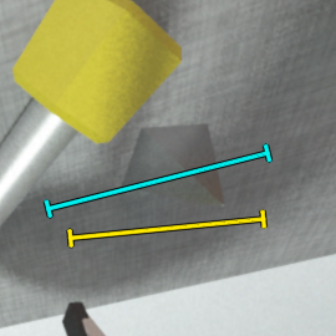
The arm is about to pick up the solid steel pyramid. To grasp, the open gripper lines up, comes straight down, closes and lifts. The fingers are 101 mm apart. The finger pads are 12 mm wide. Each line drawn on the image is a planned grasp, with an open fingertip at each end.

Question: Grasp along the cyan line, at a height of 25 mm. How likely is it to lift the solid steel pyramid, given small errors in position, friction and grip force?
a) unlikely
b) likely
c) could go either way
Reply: b
